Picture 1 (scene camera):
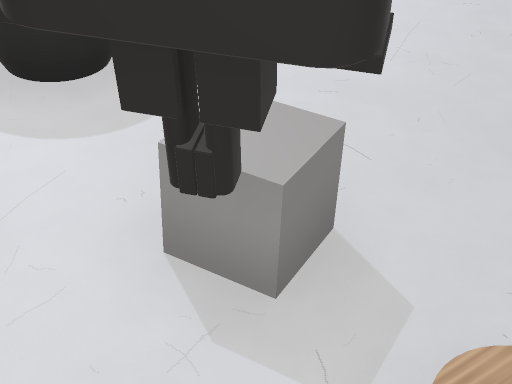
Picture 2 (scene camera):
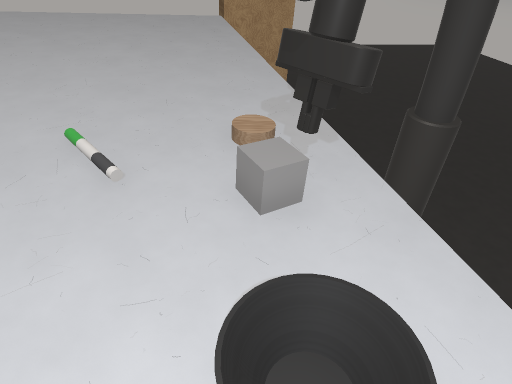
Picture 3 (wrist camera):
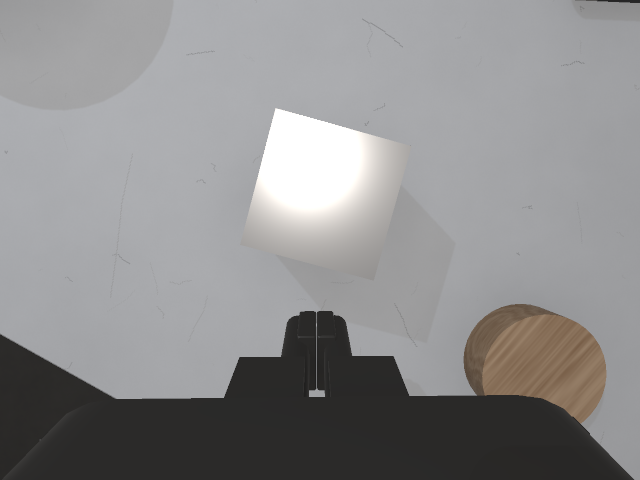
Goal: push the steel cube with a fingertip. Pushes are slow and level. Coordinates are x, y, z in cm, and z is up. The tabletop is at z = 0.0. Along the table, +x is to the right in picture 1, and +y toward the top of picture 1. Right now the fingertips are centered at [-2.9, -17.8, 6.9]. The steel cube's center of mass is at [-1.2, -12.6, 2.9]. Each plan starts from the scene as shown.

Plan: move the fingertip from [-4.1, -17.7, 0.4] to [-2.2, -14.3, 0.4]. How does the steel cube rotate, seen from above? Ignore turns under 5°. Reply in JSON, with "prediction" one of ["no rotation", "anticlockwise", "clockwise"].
{"prediction": "no rotation"}

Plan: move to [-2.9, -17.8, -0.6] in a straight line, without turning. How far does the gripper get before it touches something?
About 6.8 cm

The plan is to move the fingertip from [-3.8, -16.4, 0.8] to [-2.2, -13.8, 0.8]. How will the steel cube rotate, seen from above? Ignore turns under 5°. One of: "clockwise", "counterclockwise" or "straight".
straight
